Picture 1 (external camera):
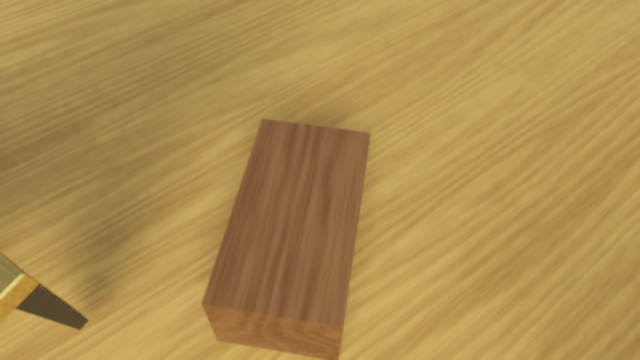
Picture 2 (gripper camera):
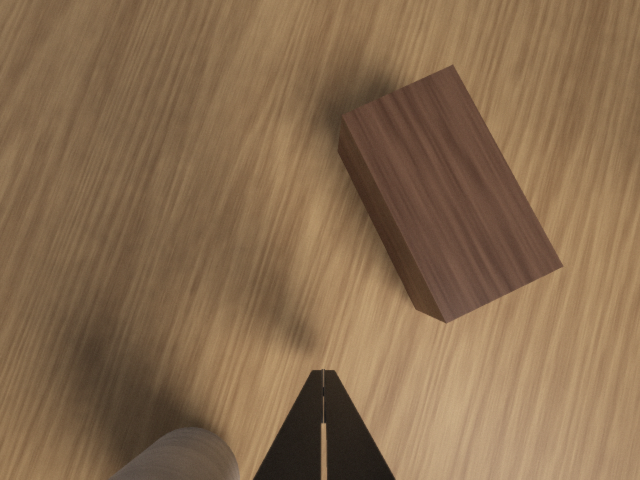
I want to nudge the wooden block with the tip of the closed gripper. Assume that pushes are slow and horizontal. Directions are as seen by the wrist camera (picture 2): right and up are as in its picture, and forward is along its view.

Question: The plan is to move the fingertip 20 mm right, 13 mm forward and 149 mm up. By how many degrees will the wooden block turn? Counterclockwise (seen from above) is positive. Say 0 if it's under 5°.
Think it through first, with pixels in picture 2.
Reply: The push goes from (323, 373) to (358, 91).
In picture 2, it goes mostly up.
The center of mass is at (432, 199). Projected to the push's height, it's at (427, 202).
The push's line passes left of the center of mass.
Pushing up, left of the center of mass, turns it clockwise.
Answer: -20

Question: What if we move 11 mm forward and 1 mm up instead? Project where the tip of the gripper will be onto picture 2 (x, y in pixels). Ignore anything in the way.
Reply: (323, 361)

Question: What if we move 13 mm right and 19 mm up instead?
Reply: (349, 336)
